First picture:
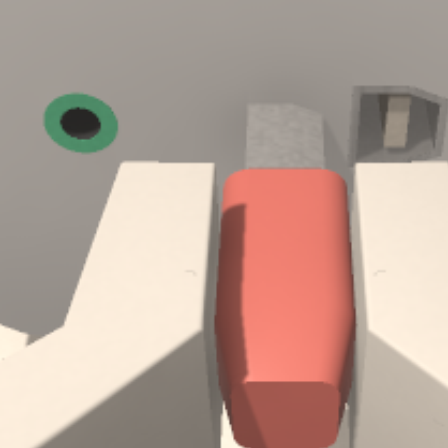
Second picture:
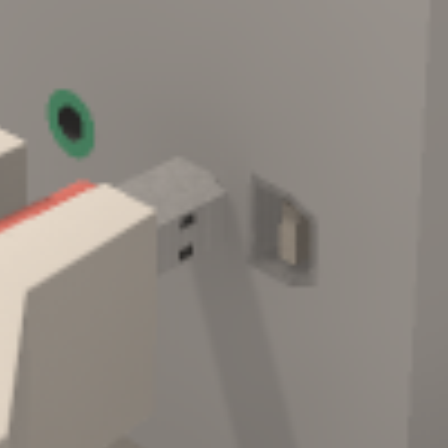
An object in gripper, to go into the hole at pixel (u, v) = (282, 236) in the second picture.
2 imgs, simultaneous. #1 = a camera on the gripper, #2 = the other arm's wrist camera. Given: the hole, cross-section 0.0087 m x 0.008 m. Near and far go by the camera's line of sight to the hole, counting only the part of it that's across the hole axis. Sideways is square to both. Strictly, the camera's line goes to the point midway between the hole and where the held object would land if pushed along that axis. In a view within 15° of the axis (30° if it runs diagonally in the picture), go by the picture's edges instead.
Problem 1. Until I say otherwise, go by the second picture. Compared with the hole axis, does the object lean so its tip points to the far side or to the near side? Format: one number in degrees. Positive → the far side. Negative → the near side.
0
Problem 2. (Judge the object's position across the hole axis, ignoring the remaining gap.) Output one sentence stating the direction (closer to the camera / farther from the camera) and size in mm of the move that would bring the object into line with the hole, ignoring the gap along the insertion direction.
Move it 9 mm closer to the camera.
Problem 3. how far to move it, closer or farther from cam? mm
closer, 9 mm
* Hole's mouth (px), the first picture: [397, 127]
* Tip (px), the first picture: [285, 134]
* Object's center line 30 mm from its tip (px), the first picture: [285, 372]
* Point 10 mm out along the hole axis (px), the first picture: [407, 194]
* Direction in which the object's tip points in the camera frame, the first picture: [0.00, -0.60, 0.80]
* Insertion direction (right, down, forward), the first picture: [0.00, -0.60, 0.80]
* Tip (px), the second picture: [203, 202]
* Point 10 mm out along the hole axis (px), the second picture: [209, 275]
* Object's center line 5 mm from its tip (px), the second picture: [167, 221]
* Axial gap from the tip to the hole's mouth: 0 mm
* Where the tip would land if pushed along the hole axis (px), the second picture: [204, 202]
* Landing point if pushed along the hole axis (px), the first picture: [285, 133]
